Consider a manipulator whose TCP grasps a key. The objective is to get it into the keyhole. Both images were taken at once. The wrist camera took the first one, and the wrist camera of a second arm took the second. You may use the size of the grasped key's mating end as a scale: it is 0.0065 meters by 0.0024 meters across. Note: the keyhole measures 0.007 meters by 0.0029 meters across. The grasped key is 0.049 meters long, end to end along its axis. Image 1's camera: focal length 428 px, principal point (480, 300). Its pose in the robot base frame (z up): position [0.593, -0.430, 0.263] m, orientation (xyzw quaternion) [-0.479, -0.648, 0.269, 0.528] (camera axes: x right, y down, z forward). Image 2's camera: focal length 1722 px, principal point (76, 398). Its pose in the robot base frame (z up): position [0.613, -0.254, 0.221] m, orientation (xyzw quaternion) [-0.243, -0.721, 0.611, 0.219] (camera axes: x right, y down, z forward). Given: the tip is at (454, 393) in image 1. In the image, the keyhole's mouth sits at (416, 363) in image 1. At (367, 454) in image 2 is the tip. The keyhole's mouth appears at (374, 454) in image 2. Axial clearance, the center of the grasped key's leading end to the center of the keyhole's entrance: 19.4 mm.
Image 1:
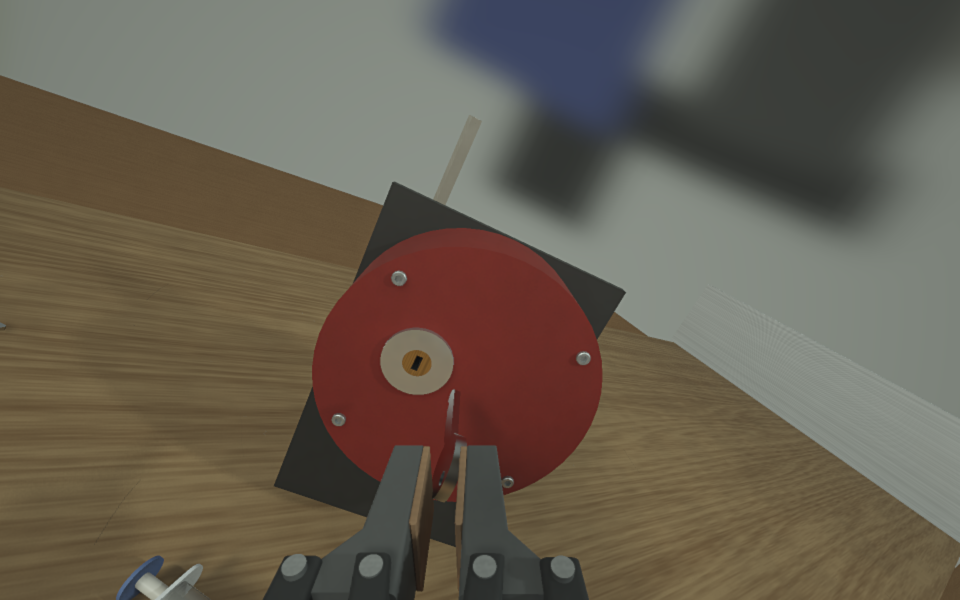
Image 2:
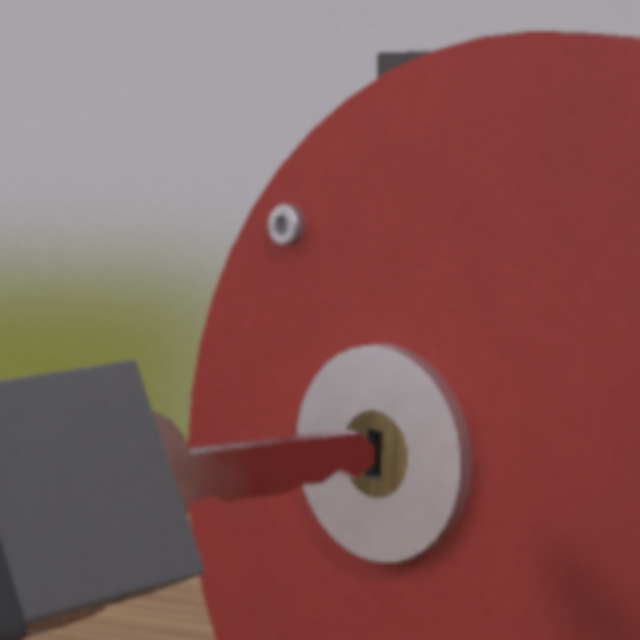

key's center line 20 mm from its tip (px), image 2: (252, 470)
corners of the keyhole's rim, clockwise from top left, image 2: (367, 428), (383, 431), (381, 480), (365, 476)
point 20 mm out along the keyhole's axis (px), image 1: (410, 388)
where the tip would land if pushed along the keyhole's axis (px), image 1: (456, 368)
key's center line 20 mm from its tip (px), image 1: (451, 424)
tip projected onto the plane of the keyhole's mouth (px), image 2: (466, 439)

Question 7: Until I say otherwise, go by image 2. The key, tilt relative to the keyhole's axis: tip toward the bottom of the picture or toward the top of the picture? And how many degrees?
0°

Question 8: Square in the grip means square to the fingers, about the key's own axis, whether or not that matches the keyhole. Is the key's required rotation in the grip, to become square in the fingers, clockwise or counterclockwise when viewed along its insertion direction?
Counterclockwise
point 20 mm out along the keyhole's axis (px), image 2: (273, 469)

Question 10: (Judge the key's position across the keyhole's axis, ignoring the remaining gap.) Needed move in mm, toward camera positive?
-16.7 mm

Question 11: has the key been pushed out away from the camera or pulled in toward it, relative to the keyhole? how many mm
pulled in toward the camera, 16.7 mm
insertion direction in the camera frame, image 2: [0.79, -0.08, 0.61]
